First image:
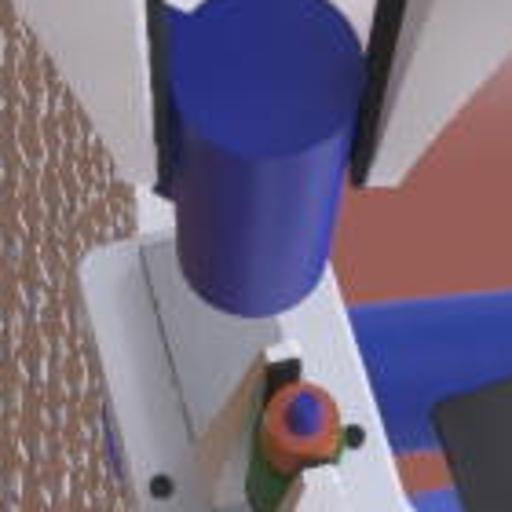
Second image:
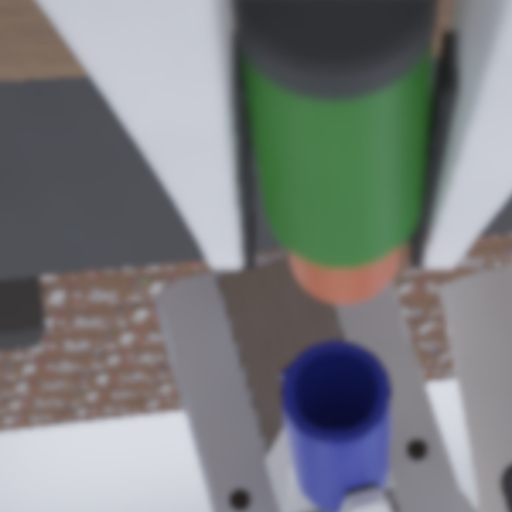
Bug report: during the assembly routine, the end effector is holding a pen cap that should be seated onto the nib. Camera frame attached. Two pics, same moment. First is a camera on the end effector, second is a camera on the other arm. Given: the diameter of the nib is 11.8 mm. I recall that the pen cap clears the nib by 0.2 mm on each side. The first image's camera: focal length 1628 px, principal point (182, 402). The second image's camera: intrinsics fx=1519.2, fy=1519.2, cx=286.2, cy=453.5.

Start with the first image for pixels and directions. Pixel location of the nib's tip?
(306, 402)
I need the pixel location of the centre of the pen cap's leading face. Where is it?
(252, 246)
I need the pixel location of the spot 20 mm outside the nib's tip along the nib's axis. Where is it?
(316, 360)
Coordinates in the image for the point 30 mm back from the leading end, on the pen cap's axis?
(262, 120)
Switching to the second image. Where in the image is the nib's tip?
(346, 284)
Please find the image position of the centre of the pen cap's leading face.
(336, 391)
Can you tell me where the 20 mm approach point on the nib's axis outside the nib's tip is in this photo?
(348, 352)
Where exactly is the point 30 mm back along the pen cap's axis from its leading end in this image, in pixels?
(340, 451)
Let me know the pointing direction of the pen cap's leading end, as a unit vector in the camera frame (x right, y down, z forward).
[-0.05, -0.28, -0.96]
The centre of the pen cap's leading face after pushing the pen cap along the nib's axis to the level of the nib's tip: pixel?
(323, 203)
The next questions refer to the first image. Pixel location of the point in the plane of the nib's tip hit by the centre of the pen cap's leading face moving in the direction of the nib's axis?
(239, 404)
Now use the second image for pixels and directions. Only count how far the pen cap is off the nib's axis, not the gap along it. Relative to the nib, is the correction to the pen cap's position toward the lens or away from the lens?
Toward the lens
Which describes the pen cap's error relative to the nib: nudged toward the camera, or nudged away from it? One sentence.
It's nudged away from the camera.
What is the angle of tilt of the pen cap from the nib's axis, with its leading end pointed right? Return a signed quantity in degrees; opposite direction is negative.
0
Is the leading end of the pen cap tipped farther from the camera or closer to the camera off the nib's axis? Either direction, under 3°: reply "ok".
ok
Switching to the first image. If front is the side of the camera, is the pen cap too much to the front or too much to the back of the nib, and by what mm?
Too much to the front, 1.7 mm.
